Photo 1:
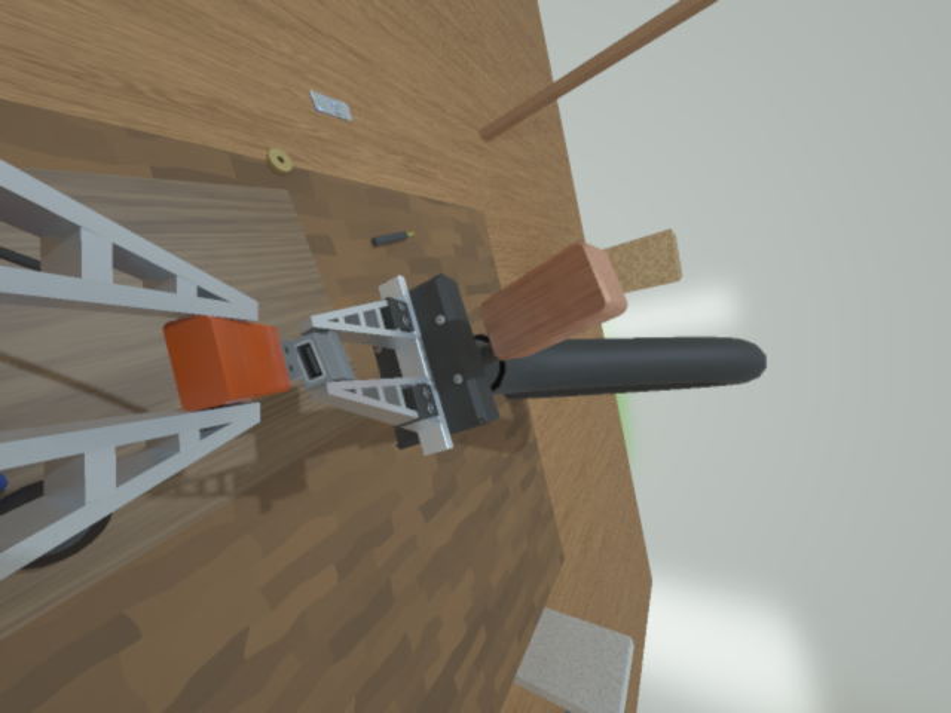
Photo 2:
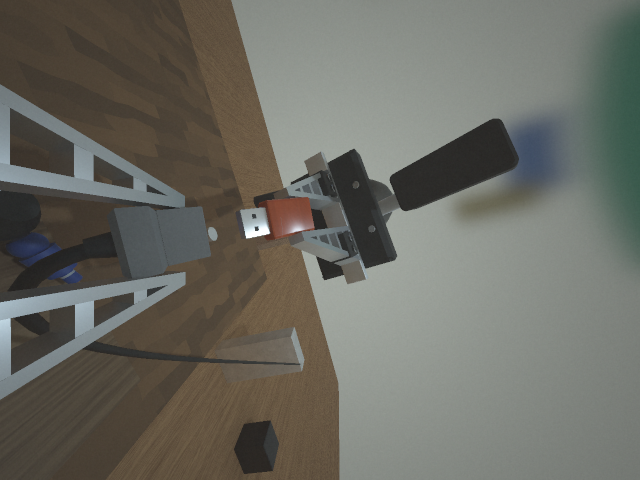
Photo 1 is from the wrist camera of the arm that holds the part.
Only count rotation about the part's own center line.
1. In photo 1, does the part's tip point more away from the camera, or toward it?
Away

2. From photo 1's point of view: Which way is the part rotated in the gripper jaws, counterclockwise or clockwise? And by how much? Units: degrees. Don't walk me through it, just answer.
Counterclockwise, 12 degrees
